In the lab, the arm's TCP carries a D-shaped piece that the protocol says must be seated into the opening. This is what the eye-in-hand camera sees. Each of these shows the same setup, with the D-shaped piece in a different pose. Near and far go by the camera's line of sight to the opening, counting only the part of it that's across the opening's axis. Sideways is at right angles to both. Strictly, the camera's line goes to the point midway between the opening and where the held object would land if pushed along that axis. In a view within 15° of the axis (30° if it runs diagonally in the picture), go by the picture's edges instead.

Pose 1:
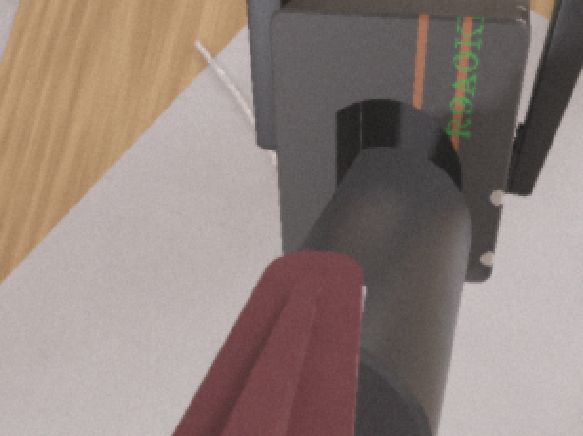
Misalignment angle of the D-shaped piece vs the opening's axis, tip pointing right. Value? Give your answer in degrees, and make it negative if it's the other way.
+1

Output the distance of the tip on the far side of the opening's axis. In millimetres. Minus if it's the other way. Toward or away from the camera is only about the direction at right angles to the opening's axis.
+3.2

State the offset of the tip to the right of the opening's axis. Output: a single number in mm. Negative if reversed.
+5.2
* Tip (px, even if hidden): (385, 233)
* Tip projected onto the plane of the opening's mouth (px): (396, 204)

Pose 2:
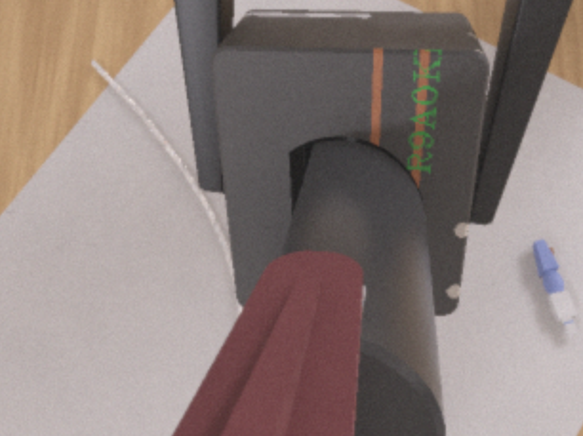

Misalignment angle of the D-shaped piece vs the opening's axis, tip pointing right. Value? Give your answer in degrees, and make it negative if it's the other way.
+1

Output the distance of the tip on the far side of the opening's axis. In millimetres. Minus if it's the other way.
0.0

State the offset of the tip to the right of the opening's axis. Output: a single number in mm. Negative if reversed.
+0.1
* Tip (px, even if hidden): (340, 226)
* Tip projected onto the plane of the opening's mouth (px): (340, 223)

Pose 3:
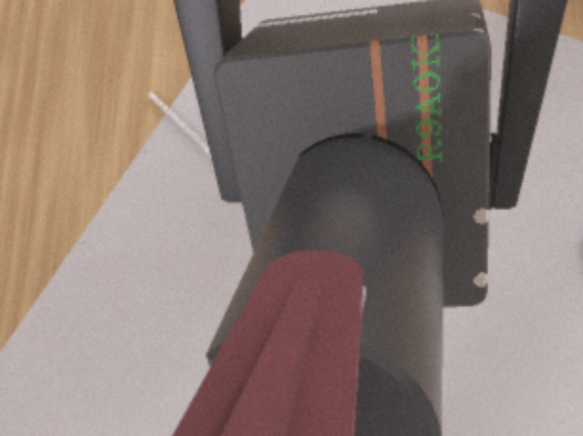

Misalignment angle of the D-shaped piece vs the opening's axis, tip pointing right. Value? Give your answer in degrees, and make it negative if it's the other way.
0

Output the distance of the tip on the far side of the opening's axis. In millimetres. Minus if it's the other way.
0.0

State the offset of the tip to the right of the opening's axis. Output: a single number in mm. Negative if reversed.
+0.1
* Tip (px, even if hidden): (357, 224)
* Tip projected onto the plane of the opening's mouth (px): (357, 221)

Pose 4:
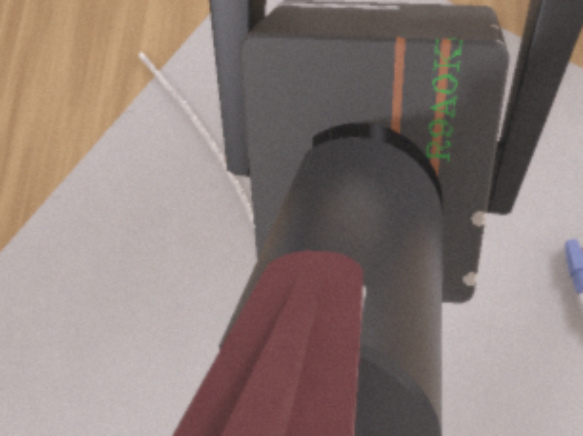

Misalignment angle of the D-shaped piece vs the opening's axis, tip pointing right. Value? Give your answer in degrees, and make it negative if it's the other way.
0

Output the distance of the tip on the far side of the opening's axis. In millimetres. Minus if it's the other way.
0.0

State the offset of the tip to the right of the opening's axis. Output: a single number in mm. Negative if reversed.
0.0
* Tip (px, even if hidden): (356, 223)
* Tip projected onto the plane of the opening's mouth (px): (360, 209)

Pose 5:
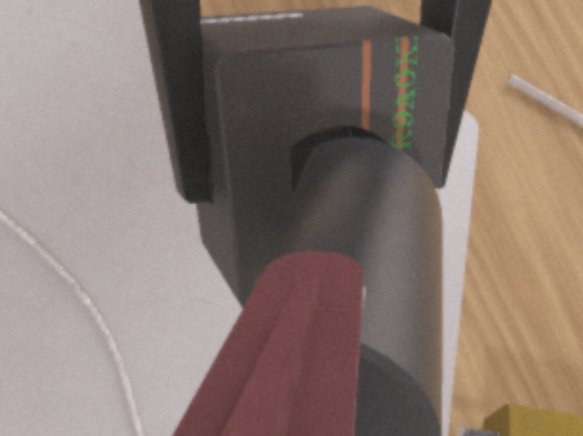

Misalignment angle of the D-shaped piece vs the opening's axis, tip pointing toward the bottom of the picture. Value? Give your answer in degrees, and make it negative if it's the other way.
-21

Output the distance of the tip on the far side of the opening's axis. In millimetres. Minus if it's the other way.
-2.3

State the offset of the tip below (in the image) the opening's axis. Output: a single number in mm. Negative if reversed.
-0.9
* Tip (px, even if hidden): (356, 223)
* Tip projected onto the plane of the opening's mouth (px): (332, 200)

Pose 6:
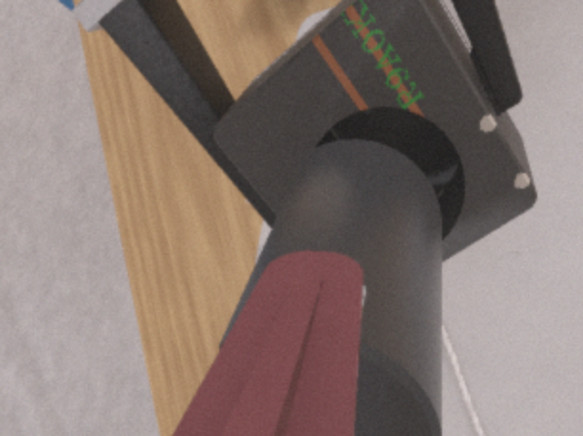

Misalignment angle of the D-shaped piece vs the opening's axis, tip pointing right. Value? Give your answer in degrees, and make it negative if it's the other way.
0

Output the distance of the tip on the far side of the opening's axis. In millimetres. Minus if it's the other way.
+2.7

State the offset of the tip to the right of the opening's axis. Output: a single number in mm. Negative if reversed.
-5.1
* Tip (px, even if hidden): (356, 225)
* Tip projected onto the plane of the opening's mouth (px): (362, 197)

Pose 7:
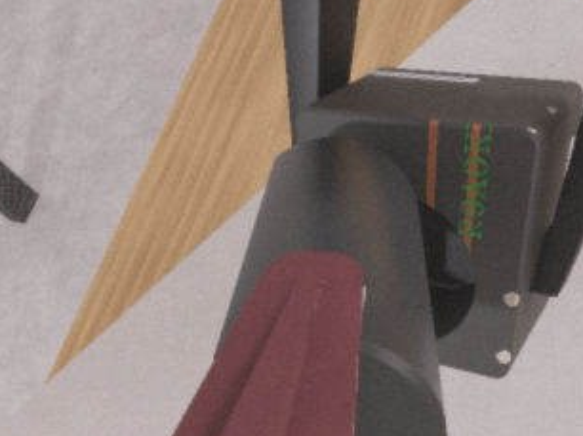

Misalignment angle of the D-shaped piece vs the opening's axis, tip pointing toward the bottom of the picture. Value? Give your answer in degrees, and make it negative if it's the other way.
-19

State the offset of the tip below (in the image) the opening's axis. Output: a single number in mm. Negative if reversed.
-19.3
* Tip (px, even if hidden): (333, 223)
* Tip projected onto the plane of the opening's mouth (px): (351, 209)

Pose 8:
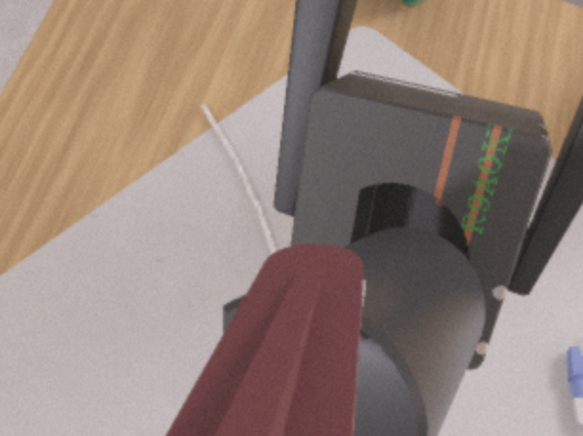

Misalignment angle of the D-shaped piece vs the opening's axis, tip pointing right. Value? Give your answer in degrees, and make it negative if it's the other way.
+8

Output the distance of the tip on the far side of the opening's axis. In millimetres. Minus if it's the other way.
+5.6

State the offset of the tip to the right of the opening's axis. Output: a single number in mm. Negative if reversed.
+7.2
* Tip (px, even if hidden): (404, 310)
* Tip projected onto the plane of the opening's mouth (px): (409, 292)
